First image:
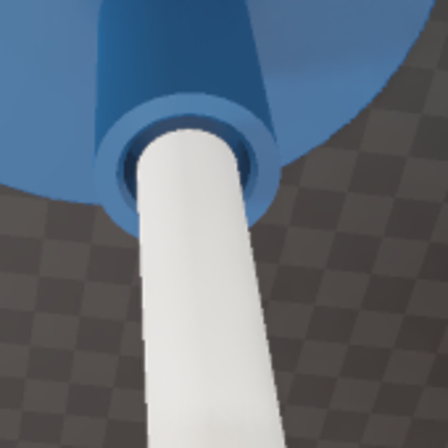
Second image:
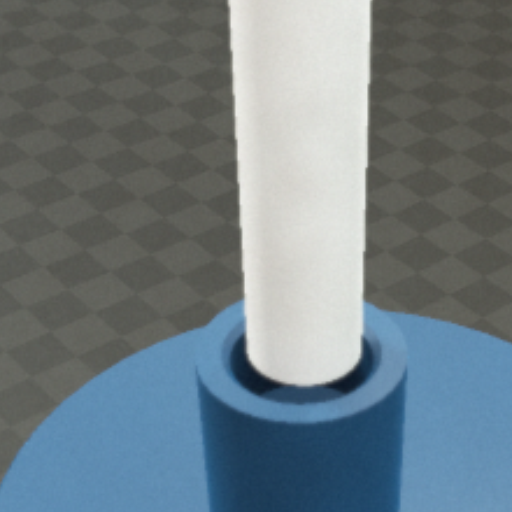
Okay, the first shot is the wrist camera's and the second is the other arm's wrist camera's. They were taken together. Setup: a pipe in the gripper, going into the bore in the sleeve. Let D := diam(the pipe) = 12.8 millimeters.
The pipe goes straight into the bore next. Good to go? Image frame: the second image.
Yes. It's lined up and straight, so push it straight in.
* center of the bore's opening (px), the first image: [187, 174]
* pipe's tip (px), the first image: [187, 171]
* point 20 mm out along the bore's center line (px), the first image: [196, 271]
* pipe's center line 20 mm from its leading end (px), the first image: [197, 269]
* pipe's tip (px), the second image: [304, 348]
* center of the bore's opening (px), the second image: [301, 351]
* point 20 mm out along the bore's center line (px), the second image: [298, 197]
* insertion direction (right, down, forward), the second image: [-0.02, 0.70, 0.71]
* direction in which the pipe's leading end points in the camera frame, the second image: [-0.03, 0.70, 0.72]
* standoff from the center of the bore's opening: 0.2 mm
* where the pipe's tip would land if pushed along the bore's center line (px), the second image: [304, 349]
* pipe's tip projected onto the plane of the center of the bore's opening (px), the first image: [187, 171]
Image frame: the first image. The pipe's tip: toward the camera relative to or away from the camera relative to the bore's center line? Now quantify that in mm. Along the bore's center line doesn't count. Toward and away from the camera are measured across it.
0.5 mm toward
